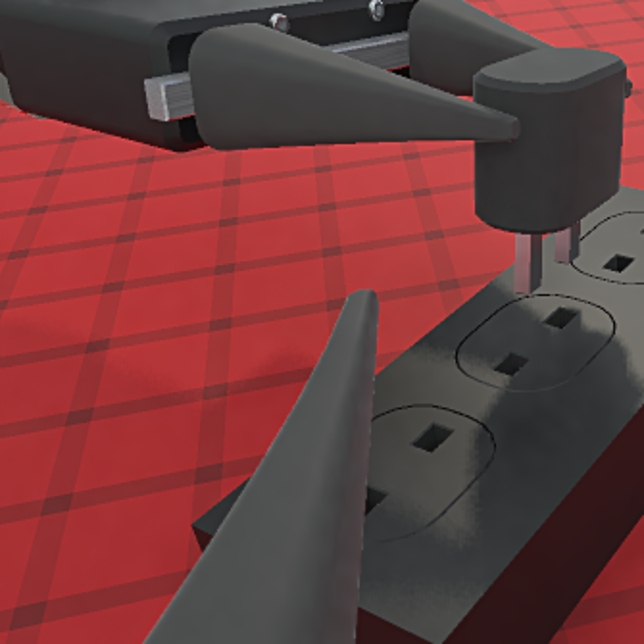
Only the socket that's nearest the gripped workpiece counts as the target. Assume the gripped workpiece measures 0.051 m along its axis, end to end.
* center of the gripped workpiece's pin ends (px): (548, 274)
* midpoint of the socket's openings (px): (536, 339)
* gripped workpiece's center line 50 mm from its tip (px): (553, 70)
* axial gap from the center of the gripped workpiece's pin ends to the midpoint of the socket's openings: 11 mm
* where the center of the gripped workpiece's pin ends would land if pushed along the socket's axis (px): (551, 312)
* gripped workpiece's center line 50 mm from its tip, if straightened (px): (532, 78)
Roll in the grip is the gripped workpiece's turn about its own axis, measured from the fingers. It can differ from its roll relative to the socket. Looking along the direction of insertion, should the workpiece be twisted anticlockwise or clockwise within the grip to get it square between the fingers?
clockwise
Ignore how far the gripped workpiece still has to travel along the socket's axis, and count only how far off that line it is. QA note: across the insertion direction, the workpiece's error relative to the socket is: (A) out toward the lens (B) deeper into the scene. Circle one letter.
B
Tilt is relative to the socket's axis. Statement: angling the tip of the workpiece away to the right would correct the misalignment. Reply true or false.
true
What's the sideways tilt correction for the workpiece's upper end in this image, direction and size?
Left, 6°
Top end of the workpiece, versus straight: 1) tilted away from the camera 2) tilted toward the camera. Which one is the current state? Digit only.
1
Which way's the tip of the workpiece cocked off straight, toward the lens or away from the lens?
Toward
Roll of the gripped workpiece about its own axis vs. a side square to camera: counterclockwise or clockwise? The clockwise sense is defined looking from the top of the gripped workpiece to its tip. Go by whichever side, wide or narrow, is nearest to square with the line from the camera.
clockwise
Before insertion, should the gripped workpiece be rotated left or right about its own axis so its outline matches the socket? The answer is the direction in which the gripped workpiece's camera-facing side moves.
left
